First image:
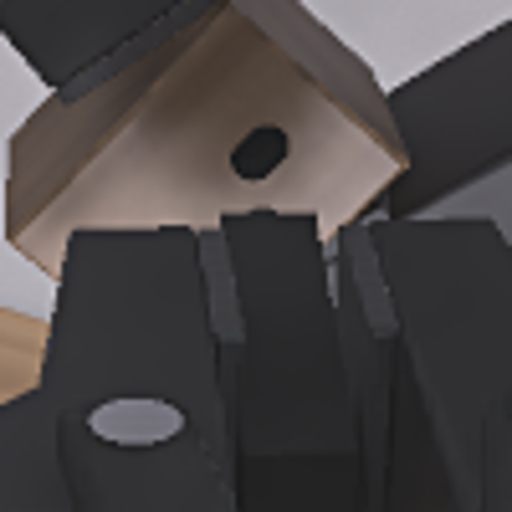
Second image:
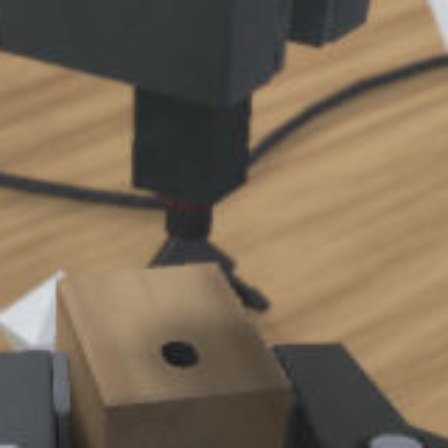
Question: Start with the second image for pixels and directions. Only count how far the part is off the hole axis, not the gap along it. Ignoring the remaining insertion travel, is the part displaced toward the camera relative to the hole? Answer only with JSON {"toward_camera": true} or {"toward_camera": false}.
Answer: {"toward_camera": false}

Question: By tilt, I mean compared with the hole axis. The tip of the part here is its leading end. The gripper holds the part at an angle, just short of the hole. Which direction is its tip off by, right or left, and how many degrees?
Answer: Right, 3 degrees

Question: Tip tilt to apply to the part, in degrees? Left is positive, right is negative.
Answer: +3°

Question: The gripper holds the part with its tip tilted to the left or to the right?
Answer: The tip is tilted to the right.

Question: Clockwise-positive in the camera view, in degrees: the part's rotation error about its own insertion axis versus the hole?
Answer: -43°

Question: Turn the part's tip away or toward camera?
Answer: away
